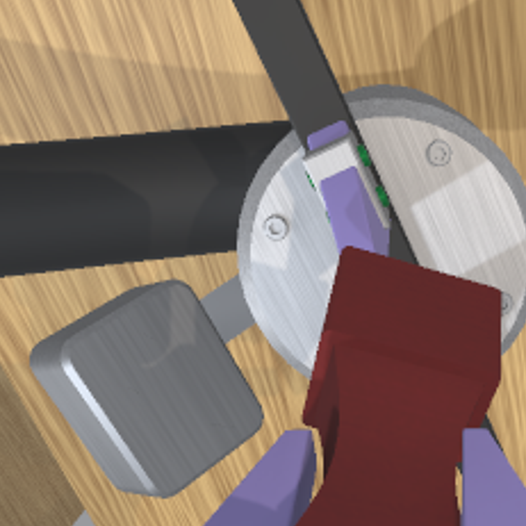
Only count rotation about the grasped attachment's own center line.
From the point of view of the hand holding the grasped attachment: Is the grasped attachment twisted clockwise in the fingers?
yes
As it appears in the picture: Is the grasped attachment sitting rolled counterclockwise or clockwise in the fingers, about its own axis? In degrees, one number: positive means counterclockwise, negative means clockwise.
-18
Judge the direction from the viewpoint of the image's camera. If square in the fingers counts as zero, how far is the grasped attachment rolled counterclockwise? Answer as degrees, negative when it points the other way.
-18
